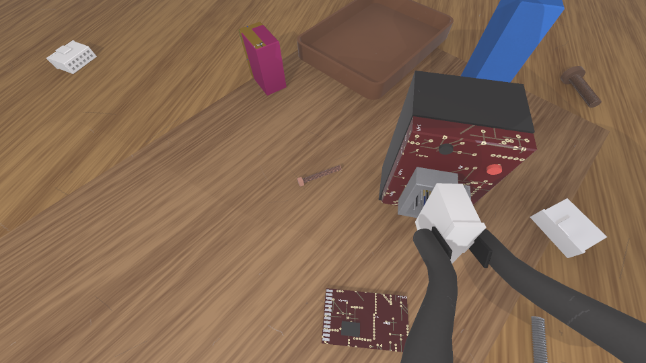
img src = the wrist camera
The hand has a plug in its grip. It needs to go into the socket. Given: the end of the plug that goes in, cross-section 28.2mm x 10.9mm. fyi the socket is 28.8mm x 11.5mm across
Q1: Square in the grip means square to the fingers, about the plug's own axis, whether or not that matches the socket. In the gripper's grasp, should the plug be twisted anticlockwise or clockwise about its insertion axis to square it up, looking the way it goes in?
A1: Anticlockwise

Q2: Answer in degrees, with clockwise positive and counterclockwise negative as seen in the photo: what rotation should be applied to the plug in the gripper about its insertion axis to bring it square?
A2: -3°

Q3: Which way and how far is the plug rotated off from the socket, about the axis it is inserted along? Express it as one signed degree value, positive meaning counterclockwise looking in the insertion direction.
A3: -3°

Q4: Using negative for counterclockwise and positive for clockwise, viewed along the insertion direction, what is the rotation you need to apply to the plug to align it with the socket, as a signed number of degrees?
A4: -3°

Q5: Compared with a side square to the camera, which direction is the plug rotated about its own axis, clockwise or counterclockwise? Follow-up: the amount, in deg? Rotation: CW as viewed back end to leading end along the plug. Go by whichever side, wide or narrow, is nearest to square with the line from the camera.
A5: Clockwise, 32°

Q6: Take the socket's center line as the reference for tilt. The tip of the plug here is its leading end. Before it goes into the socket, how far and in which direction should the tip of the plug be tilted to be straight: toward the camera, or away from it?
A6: 9° toward the camera

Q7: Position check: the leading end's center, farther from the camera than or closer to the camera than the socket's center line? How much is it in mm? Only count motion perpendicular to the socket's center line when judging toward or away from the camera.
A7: Closer, 14.7 mm

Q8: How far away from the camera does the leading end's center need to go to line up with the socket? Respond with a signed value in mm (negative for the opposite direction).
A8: 14.7

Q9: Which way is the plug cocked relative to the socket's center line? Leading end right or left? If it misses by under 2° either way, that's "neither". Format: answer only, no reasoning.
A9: Left

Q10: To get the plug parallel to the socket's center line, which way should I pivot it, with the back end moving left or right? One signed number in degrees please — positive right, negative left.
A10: -16

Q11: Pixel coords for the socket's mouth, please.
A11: (424, 204)

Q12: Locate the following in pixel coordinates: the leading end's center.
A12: (436, 204)

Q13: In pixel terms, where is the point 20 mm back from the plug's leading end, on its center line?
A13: (451, 244)

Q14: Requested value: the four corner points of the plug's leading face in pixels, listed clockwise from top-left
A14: (436, 182), (462, 183), (436, 221), (414, 221)

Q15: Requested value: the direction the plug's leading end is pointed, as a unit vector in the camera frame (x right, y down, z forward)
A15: [-0.01, -0.74, 0.67]

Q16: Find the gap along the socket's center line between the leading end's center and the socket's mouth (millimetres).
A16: 7.0 mm

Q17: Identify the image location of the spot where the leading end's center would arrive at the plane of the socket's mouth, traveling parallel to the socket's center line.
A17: (436, 190)
